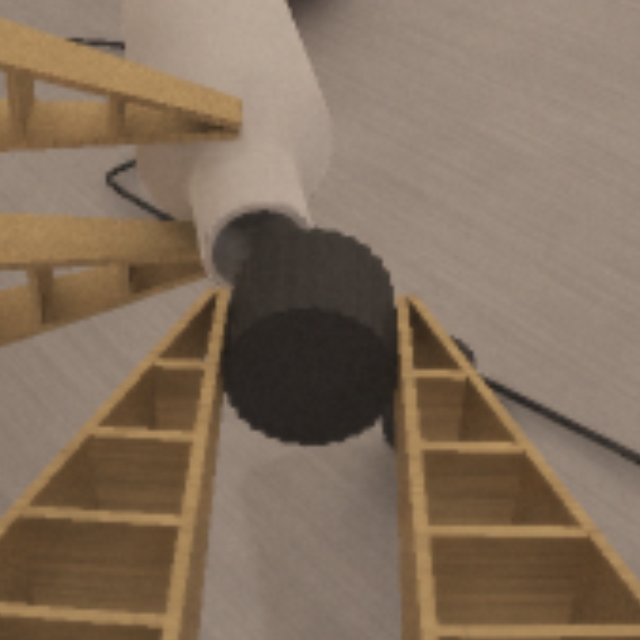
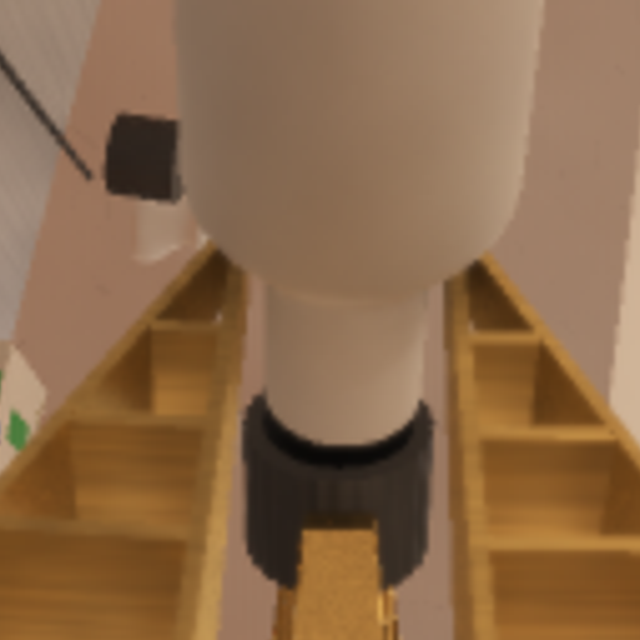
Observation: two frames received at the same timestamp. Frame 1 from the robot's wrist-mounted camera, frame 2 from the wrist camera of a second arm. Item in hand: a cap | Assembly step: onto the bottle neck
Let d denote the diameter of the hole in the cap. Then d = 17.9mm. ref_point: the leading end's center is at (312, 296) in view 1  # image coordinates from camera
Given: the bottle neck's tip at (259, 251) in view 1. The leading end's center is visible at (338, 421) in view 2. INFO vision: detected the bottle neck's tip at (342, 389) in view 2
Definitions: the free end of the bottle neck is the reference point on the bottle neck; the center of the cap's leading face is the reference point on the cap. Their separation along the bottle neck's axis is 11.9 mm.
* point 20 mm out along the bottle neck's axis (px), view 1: (279, 333)
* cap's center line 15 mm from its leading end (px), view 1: (310, 362)
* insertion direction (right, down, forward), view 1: [-0.20, -0.50, 0.84]
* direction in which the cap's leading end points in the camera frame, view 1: [-0.01, -0.49, 0.87]
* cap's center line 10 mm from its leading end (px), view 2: (337, 486)
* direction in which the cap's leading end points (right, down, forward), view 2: [0.04, -0.89, -0.45]
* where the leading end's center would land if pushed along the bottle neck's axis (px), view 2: (341, 352)
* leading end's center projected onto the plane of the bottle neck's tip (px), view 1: (299, 250)

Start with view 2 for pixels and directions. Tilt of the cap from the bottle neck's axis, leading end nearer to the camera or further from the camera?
further

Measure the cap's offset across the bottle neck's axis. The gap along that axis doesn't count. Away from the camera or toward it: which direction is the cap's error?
Away from the camera.

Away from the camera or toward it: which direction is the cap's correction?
Toward the camera.
